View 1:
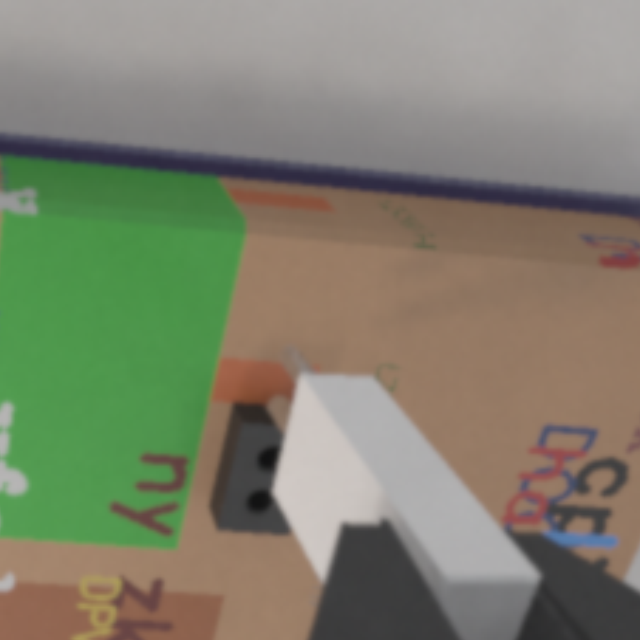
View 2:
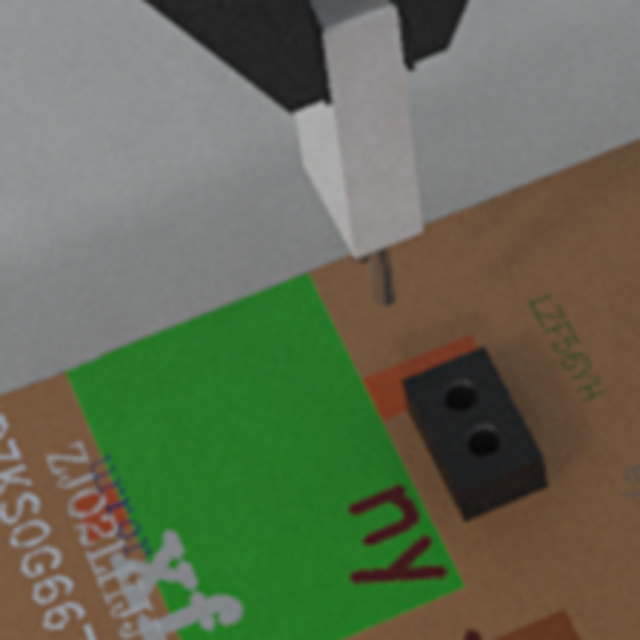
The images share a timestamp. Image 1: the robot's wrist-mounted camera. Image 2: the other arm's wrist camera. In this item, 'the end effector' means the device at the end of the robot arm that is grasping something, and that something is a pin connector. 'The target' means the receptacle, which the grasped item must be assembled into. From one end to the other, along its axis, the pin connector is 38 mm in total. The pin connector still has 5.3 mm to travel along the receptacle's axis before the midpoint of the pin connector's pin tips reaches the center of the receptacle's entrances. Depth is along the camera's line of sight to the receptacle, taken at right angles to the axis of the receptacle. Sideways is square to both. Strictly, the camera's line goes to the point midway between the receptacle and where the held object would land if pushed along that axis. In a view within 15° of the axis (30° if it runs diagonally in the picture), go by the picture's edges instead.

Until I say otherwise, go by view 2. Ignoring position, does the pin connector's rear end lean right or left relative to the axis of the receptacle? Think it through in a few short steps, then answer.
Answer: Tip at (373,275)
30 mm back along its center line: (341,40)
If it were straight, that would be at (324,48)
The difference has a component of 17.5 px right
At about 12.77 px/mm, that's 17.5 / 12.77 = 1.4 mm
Its rear end leans asin(1.4 / 30) = 3° that way, so its tip points left
=> Right

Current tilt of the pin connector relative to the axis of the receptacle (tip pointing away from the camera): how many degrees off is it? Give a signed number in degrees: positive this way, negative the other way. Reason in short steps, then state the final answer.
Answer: If it were straight, the pin connector would be seen about 37° from end-on
It's seen about 38° from end-on
Its rear end leans 38 - 37 = 1° away from the camera, so its tip points toward the camera
=> -1

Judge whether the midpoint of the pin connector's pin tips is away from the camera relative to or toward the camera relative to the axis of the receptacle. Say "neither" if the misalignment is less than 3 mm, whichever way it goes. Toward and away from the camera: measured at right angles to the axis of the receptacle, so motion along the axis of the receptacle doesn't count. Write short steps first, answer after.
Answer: View 2: tip at (373,275), receptacle at (471,418)
View 1: tip at (284,380), receptacle at (266,481)
Let g be the gap along the axis, d the offset away from view 2's camera, and s the offset to the right in view 2
s ≈ -5.8 mm
In view 2 it looks 13.5 mm out along the axis: 0.57 g + 0.82 d + 0.01 s = 13.5
In view 1 it looks -7.8 mm out along the axis: 0.57 g - 0.58 d + 0.59 s = -7.8
Solving: g = 5.4 mm, d = 12.8 mm
=> Away

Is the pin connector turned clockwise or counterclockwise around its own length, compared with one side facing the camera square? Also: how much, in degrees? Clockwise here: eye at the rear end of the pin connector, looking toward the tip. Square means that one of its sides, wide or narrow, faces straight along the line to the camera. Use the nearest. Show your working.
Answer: Across its tip, its midline runs from (363,279) to (383,272)
Square to the camera, that would run from (362,277) to (384,274)
So it's rolled about 17° counterclockwise
=> Counterclockwise, 17°
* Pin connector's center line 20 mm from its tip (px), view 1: (363,497)
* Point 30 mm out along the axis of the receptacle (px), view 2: (431,200)
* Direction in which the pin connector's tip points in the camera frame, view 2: [0.01, 0.65, 0.76]
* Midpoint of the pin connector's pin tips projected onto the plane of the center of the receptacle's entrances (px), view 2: (381,312)
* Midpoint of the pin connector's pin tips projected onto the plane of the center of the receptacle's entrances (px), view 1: (270,356)
